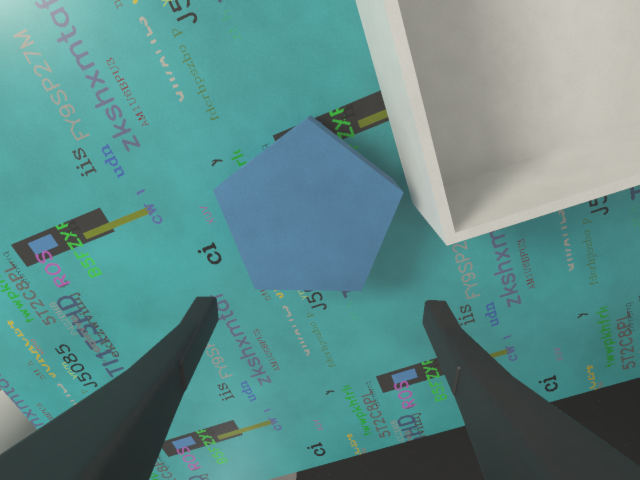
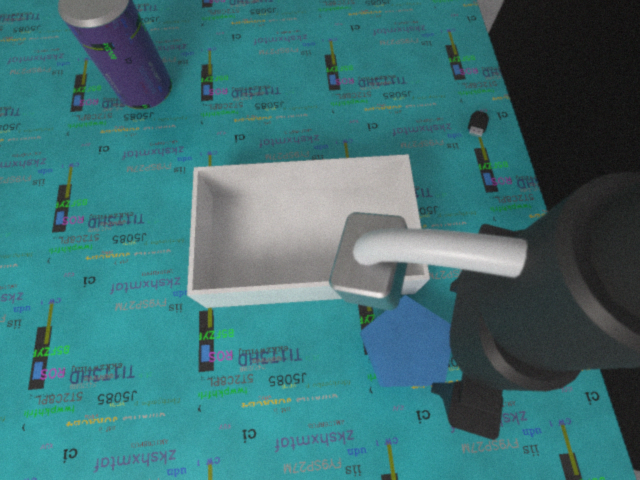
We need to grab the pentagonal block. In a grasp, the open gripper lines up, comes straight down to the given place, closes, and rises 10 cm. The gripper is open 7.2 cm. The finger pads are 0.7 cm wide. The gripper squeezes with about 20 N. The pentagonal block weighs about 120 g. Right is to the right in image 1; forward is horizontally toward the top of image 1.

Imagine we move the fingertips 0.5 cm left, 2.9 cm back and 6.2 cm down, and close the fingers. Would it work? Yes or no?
No
